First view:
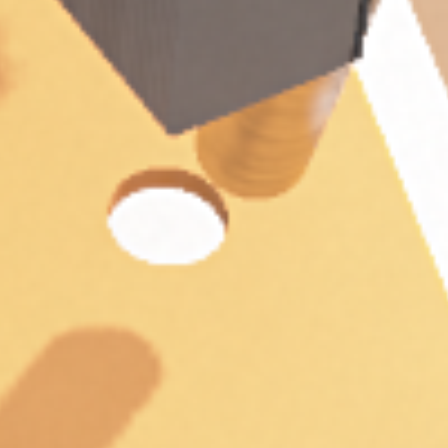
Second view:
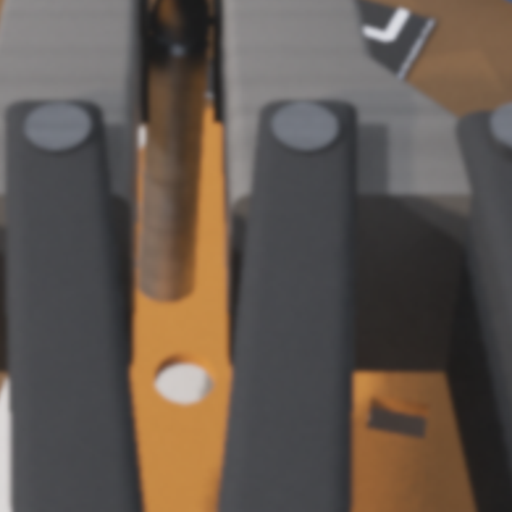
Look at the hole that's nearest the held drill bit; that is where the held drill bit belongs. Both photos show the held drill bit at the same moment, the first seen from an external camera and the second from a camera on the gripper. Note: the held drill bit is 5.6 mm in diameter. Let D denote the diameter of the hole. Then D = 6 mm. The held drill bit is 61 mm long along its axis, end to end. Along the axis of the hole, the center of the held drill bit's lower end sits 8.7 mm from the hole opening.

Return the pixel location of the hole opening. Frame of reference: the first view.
[167, 215]
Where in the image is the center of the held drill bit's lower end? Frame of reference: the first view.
[250, 150]
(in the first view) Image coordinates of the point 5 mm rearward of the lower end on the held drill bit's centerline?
[268, 109]
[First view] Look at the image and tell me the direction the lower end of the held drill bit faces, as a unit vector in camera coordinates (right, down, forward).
[-0.05, 0.42, 0.91]
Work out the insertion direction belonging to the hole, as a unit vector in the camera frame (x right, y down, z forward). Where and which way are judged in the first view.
[0.01, 0.61, 0.79]
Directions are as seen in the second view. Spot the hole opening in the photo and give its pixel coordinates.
[185, 377]
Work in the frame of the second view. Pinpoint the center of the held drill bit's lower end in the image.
[166, 289]
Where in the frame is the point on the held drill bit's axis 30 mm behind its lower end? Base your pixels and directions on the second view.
[180, 11]
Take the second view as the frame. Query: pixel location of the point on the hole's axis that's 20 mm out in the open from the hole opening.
[185, 234]
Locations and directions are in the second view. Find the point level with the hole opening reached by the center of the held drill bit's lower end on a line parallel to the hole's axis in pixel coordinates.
[166, 348]
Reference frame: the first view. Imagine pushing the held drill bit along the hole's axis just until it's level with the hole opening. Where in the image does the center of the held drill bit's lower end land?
[235, 253]
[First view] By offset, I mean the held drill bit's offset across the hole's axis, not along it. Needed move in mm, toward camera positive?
-2 mm
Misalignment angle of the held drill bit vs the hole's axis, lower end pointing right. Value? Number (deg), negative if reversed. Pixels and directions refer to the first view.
-5.6
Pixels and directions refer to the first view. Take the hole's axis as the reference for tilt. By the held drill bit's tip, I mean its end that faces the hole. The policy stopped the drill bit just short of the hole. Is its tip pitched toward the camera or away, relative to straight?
Its tip is pitched away from the camera.
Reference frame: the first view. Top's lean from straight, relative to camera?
12.3° toward the camera.
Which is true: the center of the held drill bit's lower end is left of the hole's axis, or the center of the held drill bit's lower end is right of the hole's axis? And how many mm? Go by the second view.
left, 2 mm
